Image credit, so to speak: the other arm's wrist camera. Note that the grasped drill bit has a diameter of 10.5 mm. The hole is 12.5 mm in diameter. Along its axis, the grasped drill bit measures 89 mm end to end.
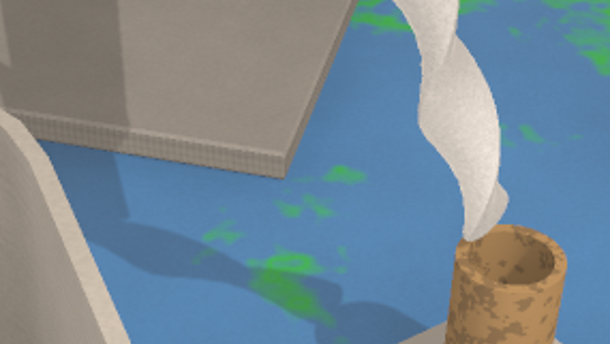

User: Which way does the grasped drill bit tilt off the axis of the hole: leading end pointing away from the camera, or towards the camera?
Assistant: away
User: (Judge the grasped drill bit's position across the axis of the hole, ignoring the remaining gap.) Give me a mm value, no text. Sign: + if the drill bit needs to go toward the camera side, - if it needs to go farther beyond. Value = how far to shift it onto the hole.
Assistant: 4.4
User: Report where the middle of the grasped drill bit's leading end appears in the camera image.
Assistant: [485, 215]
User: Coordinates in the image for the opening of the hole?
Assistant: [511, 257]
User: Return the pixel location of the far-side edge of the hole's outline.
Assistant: [514, 231]
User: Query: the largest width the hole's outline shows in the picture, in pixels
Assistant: 88 px
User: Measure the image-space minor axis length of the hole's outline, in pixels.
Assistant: 53 px
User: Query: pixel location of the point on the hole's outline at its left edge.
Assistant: [467, 251]
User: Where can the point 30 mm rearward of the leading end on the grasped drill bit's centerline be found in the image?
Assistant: [439, 53]
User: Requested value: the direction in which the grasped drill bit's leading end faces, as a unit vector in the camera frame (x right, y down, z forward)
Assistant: [0.22, 0.66, 0.72]
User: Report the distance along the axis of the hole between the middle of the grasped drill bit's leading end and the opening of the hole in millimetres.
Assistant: 3.5 mm
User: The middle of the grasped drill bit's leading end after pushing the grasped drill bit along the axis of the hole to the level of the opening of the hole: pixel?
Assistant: [483, 235]
